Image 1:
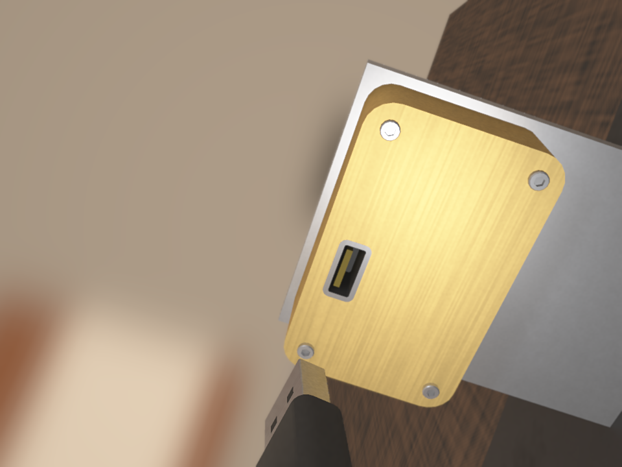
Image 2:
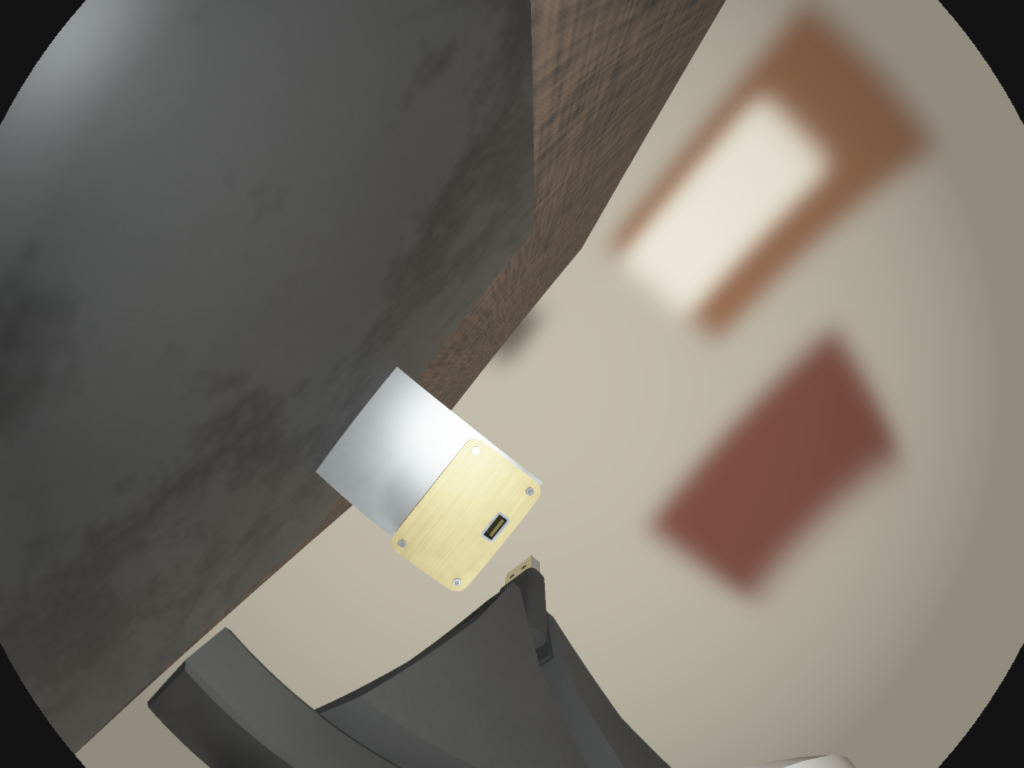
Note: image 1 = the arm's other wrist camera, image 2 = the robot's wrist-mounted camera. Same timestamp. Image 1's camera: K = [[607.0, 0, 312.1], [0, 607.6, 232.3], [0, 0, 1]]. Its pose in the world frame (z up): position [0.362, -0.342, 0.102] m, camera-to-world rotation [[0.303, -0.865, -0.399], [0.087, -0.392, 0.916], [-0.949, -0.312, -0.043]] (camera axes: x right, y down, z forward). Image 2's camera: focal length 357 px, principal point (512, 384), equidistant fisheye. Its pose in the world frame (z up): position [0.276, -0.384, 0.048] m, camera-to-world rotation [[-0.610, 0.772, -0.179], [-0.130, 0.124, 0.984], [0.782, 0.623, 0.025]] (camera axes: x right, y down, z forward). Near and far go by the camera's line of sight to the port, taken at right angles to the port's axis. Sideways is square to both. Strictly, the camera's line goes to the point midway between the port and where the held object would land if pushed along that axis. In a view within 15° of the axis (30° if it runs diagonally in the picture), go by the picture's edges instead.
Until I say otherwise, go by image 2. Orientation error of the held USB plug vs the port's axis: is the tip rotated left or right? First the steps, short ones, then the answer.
Tip at (522, 568)
10 mm back along its center line: (522, 582)
If it were straight, that would be at (528, 579)
The difference has a component of 6.9 px left
At about 3.12 px/mm, that's 6.9 / 3.12 = 2.2 mm
Its back end leans asin(2.2 / 10) = 13° that way, so its tip points right
Answer: Right
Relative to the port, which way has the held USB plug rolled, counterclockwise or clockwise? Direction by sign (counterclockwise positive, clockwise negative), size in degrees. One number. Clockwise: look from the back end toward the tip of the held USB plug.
-9
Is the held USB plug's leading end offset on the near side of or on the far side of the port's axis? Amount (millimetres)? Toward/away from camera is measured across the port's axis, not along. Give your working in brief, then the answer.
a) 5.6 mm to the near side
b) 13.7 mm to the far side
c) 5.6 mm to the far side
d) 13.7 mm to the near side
Image 2: tip at (522, 568), port at (495, 527)
Image 1: tip at (294, 395), port at (346, 271)
Let g be the gap along the axis, d the offset away from image 2's camera, and s the offset to the right in image 2
s ≈ 3.1 mm
In image 2 it looks 17.4 mm out along the axis: 0.27 g + 0.96 d - 0.03 s = 17.4
In image 1 it looks 19.6 mm out along the axis: 0.47 g - 0.61 d + 0.64 s = 19.6
Solving: g = 44.8 mm, d = 5.6 mm
Answer: c
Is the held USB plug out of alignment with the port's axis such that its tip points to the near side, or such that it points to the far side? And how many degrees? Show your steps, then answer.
Tip at (522, 568)
10 mm back along its center line: (522, 582)
If it were straight, that would be at (528, 579)
The difference has a component of 0.2 px to the far side
At about 2.71 px/mm, that's 0.2 / 2.71 = 0.1 mm
Its back end leans asin(0.1 / 10) = 1° that way, so its tip points to the near side
Answer: Near side, 1°
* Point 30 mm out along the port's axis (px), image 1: (339, 351)
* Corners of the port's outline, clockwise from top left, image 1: (345, 244), (366, 251), (348, 297), (327, 291)
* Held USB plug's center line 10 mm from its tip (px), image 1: (297, 433)
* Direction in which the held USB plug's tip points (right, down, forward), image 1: [-0.06, -0.27, 0.96]
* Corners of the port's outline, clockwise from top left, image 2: (499, 514), (507, 520), (491, 540), (482, 534)
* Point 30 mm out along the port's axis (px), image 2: (503, 546)
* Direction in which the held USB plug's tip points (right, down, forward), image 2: [0.06, 0.05, 1.00]
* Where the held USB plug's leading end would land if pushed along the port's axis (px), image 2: (506, 535)
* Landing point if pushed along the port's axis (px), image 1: (319, 262)
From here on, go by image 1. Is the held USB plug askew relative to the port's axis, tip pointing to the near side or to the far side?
Far side
